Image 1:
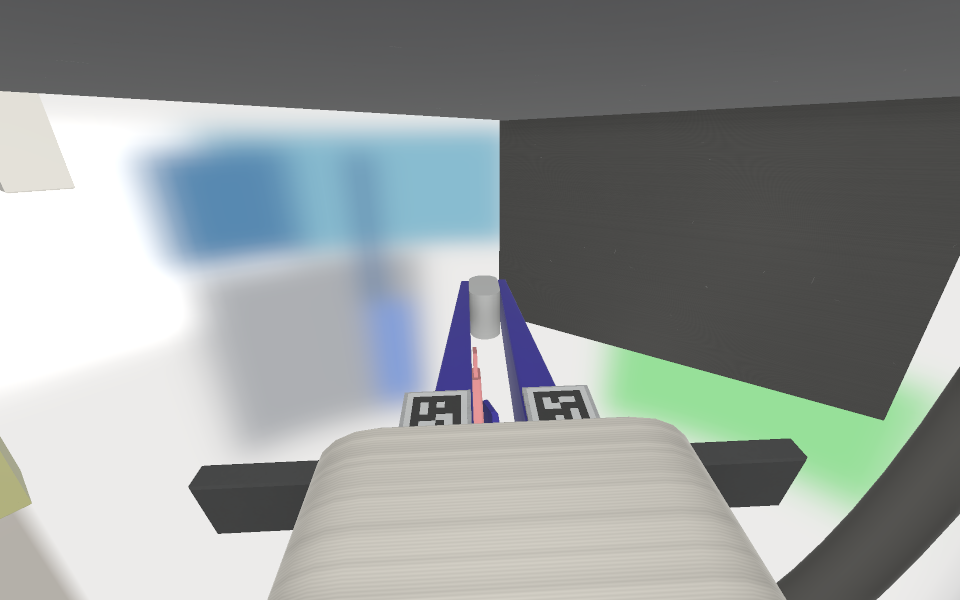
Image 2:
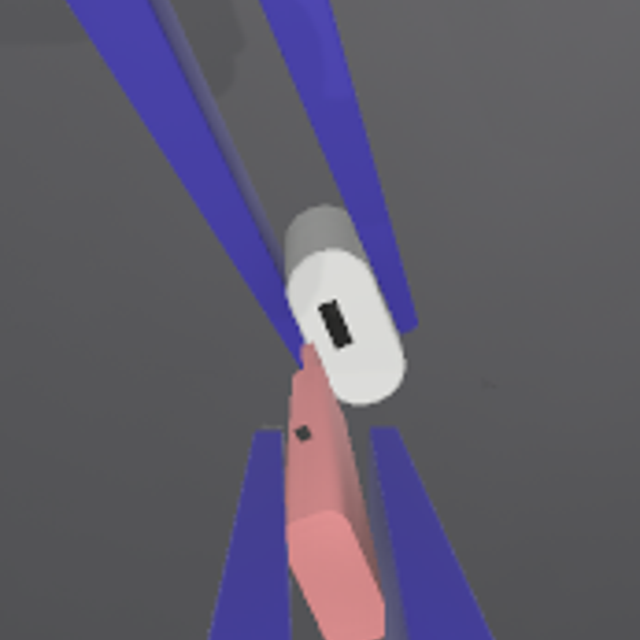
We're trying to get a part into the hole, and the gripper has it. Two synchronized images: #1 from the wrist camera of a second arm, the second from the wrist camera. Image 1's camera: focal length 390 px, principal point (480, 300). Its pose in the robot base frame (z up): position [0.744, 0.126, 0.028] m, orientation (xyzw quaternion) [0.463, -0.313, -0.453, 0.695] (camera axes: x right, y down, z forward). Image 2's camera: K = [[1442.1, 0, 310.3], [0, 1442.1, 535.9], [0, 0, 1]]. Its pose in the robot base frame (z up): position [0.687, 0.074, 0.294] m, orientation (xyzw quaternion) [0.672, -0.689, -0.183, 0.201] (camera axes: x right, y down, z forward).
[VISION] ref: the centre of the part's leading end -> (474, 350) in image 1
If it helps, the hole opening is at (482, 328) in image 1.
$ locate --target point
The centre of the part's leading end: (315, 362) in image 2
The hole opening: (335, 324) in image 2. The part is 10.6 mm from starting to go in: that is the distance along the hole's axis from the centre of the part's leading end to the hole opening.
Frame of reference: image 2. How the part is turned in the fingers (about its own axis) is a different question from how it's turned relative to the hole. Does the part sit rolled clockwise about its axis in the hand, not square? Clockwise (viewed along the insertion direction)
no
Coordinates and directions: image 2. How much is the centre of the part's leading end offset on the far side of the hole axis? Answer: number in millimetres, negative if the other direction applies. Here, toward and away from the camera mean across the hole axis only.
1
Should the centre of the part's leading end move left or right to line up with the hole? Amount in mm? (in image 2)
3 mm right
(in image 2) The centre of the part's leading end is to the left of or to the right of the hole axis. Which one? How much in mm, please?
3 mm left
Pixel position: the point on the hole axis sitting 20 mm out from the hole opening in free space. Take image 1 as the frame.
(483, 368)
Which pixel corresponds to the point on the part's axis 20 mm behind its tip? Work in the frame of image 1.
(476, 388)
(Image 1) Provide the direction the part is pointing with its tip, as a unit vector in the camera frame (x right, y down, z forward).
[-0.02, -0.93, -0.38]
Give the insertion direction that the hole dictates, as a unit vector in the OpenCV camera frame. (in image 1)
[-0.02, -0.93, -0.38]
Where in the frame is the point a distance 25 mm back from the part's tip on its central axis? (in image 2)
(323, 448)
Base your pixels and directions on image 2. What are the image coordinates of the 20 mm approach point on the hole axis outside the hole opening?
(343, 385)
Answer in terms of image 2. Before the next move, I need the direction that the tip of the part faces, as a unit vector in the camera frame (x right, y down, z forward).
[-0.04, -0.52, 0.85]
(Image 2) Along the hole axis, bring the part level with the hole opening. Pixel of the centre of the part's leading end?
(312, 332)
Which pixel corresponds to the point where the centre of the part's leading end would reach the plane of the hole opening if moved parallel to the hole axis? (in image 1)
(474, 328)
